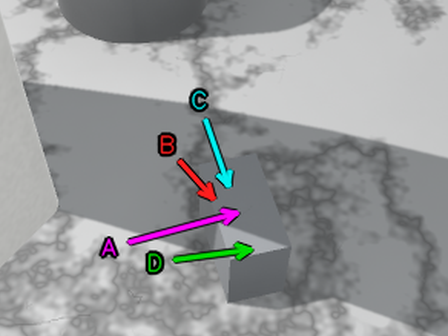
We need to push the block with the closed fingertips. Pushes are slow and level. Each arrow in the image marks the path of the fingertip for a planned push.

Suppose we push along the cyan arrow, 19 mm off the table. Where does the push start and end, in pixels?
From (205, 120) to (228, 185)

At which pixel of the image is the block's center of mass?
(241, 228)

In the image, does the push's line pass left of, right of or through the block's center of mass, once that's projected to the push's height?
Through it

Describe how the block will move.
It slides along with almost no turn.
